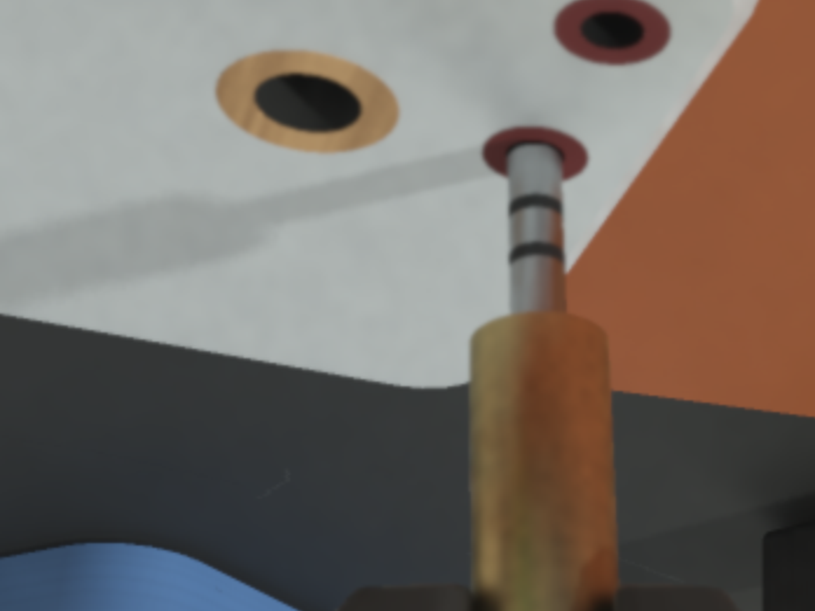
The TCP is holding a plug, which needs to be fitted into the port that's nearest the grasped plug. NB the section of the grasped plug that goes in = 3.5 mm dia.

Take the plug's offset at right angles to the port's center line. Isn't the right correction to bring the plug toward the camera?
No
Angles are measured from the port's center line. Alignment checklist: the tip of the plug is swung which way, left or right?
left
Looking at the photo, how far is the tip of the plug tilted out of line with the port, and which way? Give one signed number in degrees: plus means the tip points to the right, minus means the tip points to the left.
-4°
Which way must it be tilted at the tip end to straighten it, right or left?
right
